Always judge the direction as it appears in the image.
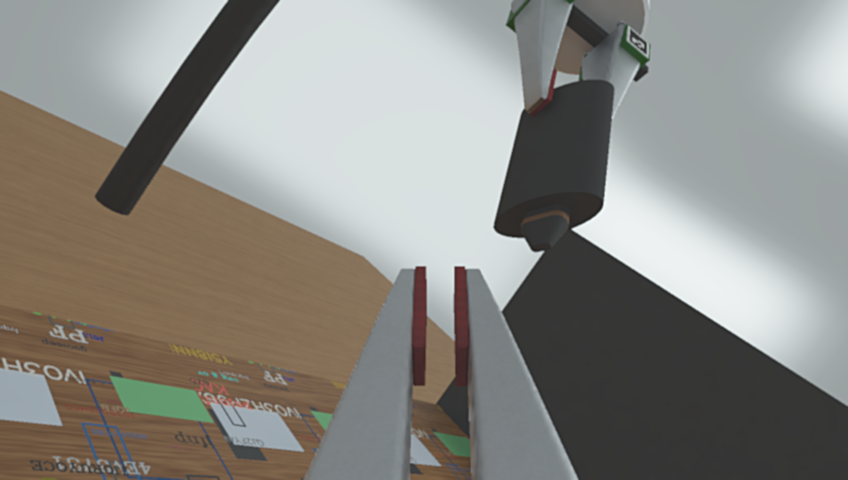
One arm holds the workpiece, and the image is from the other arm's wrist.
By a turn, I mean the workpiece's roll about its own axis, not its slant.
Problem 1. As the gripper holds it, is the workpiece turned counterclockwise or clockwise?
Clockwise

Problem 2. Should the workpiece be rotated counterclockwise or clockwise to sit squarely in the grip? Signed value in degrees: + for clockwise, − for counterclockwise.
-22
